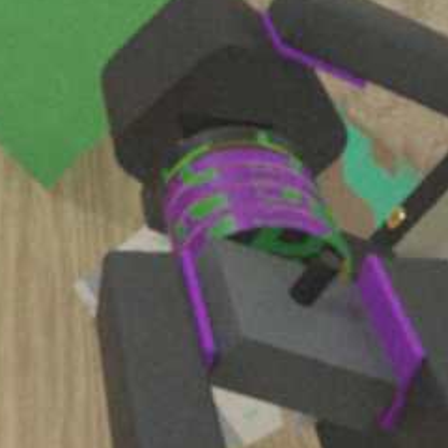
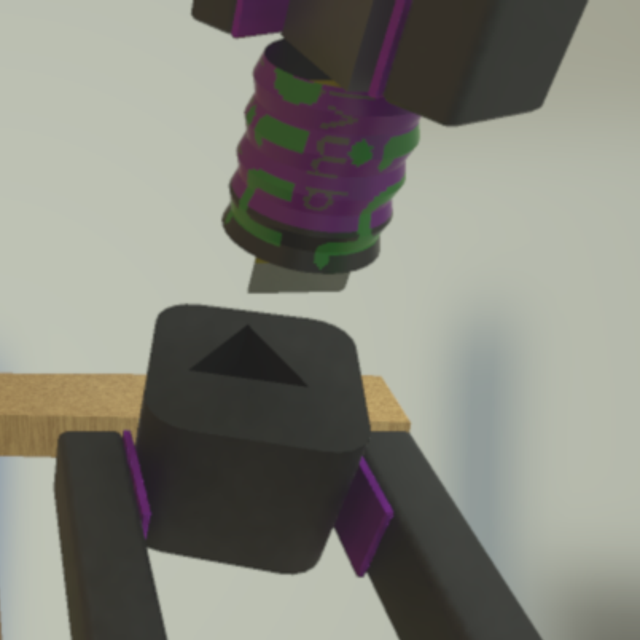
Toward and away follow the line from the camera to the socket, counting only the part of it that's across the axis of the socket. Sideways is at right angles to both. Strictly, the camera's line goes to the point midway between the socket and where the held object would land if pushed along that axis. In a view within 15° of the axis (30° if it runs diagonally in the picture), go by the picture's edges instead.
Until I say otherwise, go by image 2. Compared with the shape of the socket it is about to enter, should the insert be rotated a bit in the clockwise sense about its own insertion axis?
Yes

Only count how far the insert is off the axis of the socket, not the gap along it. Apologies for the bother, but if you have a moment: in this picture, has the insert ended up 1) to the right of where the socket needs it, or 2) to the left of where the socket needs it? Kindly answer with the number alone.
1

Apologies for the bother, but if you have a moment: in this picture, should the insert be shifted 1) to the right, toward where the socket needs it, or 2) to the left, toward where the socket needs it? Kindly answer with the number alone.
2

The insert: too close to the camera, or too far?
Too far

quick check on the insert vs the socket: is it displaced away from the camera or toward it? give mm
away from the camera, 5.0 mm
